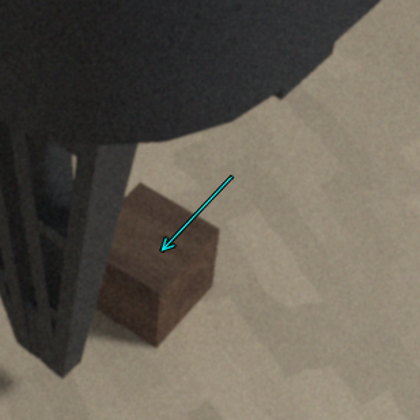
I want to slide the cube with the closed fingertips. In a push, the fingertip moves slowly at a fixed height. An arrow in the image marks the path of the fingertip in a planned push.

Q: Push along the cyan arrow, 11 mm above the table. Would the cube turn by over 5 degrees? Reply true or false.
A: false
